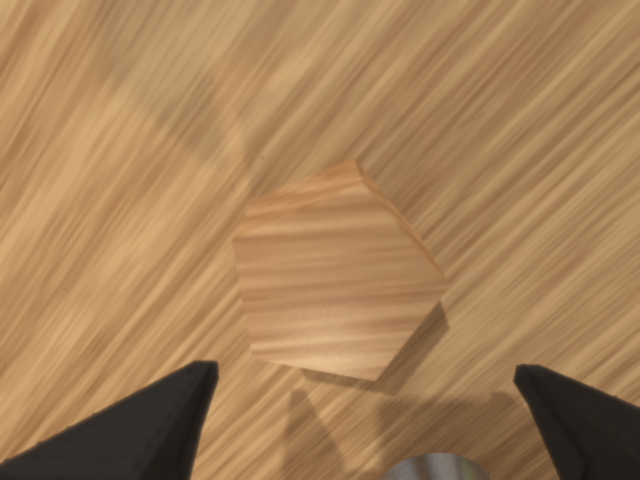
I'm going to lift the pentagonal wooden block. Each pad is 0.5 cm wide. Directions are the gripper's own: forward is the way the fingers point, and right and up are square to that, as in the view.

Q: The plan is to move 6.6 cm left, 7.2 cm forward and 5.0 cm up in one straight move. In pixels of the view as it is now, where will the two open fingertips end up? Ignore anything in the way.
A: [68, 122] and [271, 126]

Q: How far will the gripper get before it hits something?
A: About 2.5 cm

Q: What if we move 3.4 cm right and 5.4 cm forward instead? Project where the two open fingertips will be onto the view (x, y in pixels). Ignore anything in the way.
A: [343, 275] and [542, 278]

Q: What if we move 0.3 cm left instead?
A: [204, 369] and [500, 372]

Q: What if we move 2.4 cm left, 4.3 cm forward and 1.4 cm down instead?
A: [177, 322] and [386, 325]
